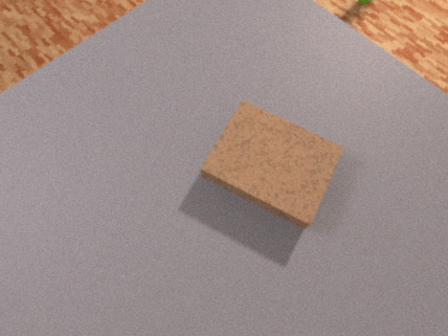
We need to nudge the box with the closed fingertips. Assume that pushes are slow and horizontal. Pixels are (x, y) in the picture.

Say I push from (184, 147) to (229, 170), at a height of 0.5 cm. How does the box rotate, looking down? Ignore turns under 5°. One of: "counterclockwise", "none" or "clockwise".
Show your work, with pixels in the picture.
In the picture, it goes mostly right.
The center of mass is at (271, 162).
The push's line passes below the center of mass.
Pushing right, below the center of mass, turns it counterclockwise.
Answer: counterclockwise
